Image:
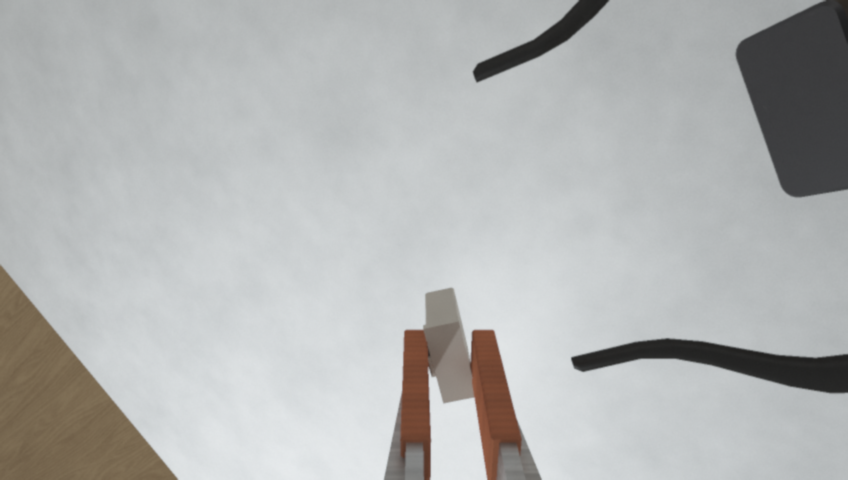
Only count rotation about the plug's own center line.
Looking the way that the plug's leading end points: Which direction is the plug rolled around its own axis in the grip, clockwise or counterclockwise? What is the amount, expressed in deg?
14° counterclockwise

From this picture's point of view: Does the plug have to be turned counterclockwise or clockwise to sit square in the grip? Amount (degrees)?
14° clockwise

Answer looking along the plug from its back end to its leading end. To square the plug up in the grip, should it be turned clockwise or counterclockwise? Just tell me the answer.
clockwise
